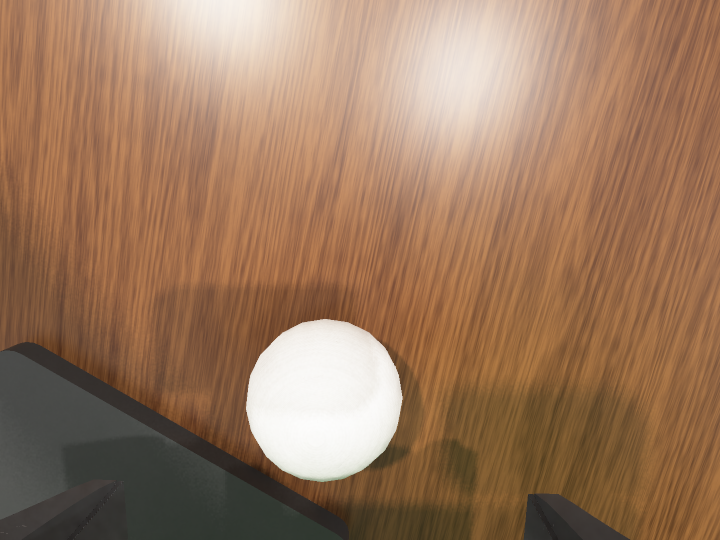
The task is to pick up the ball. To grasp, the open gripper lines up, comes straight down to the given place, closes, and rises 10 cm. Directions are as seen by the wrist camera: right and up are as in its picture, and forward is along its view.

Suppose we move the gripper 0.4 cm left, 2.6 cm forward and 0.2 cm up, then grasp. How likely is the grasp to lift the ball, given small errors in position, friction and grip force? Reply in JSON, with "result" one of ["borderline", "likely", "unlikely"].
{"result": "unlikely"}
